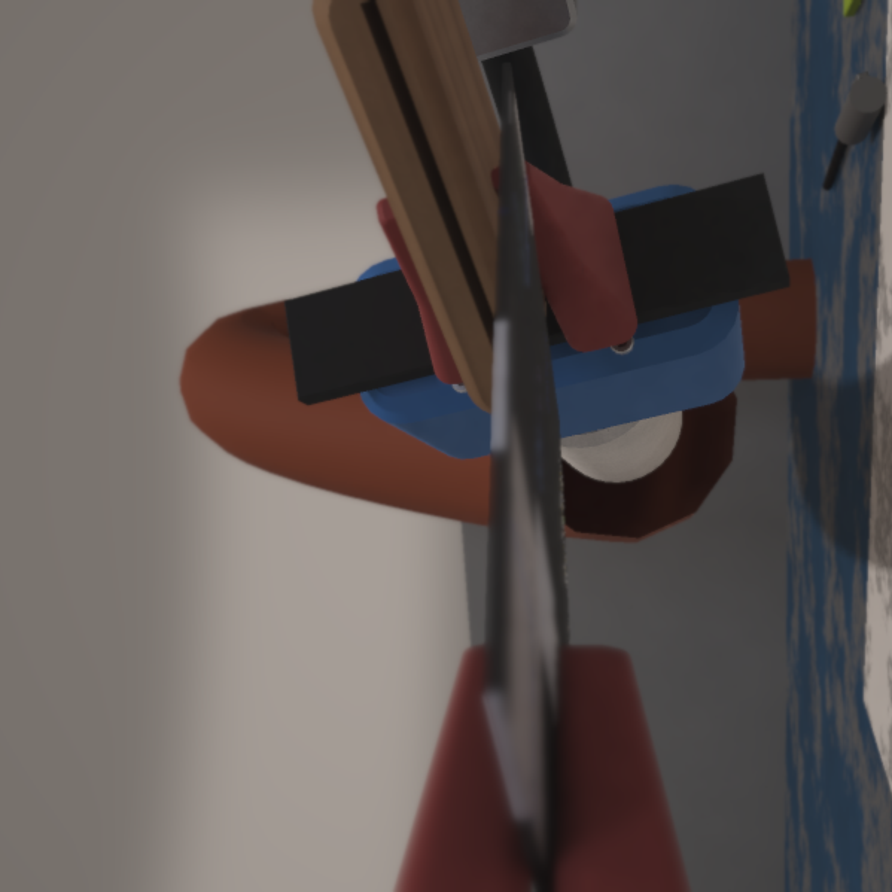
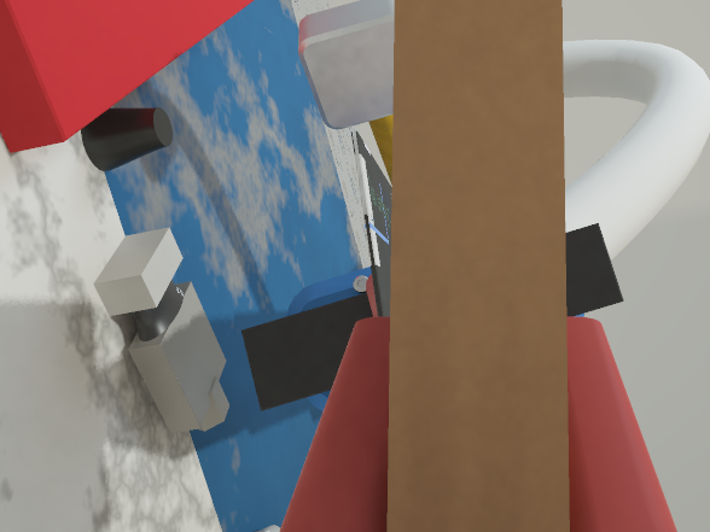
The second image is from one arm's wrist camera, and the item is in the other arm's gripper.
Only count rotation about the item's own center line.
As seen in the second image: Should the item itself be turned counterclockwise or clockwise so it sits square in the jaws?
Counterclockwise
